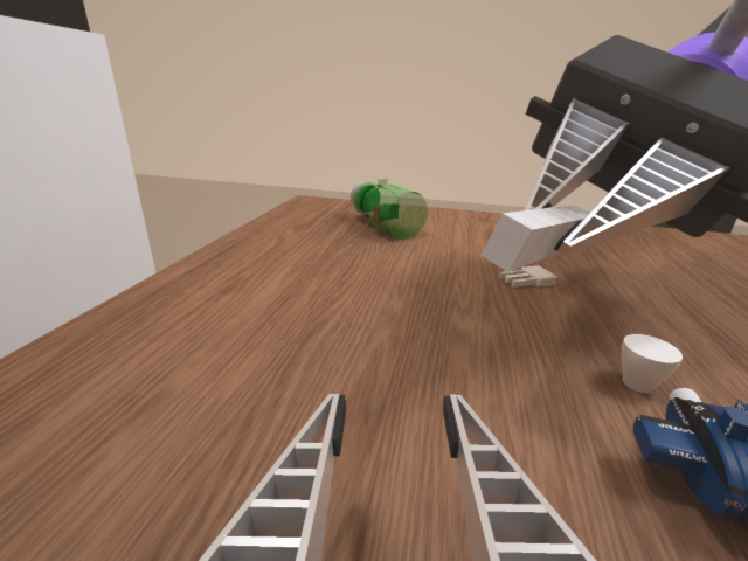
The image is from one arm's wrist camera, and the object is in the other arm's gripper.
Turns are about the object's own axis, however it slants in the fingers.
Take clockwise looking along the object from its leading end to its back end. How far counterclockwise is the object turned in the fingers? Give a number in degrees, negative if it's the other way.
4
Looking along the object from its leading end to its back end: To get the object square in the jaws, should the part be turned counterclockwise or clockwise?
Clockwise
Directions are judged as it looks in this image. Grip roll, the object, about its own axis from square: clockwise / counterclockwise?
Counterclockwise
